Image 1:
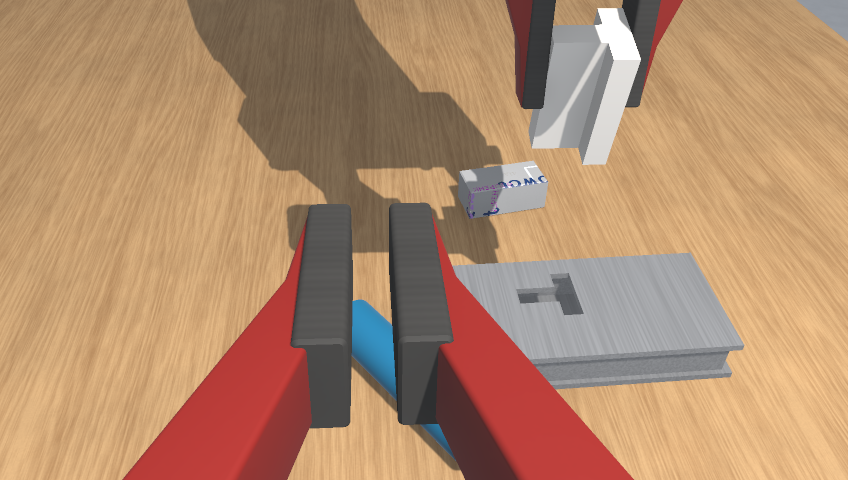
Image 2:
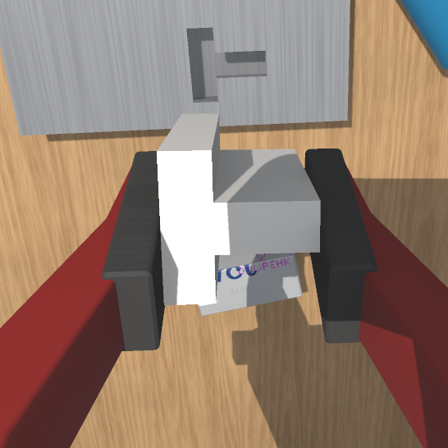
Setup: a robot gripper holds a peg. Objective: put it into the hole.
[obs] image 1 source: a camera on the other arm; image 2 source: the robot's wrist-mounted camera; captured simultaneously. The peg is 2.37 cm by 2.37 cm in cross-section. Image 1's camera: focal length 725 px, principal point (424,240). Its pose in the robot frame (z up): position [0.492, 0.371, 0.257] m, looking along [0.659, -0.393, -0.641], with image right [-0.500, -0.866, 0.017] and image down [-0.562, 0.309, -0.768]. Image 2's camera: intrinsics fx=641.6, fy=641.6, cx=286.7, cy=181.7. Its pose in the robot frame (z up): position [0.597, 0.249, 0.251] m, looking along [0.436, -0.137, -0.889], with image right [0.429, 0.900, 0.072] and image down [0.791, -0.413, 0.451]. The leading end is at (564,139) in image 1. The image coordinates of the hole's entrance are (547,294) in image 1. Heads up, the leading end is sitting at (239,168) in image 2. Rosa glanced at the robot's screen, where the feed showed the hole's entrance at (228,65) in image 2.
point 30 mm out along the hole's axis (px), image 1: (557,237)
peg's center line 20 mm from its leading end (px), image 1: (575,95)
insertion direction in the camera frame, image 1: [-0.02, 0.77, 0.64]
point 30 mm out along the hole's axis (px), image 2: (227,96)
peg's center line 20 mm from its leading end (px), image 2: (240,190)
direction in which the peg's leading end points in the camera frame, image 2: [-0.08, -0.23, 0.97]
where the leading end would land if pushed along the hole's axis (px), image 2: (238,68)
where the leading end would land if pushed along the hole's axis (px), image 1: (539,292)

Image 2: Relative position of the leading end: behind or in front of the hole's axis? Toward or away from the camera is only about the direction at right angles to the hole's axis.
behind

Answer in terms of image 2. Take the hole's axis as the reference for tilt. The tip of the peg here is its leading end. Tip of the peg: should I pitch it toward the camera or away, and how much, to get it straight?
Toward, 14°

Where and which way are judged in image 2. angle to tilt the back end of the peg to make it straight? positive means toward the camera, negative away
-14°

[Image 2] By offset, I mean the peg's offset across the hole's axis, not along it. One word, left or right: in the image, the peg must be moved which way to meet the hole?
left

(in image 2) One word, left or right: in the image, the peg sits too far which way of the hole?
right
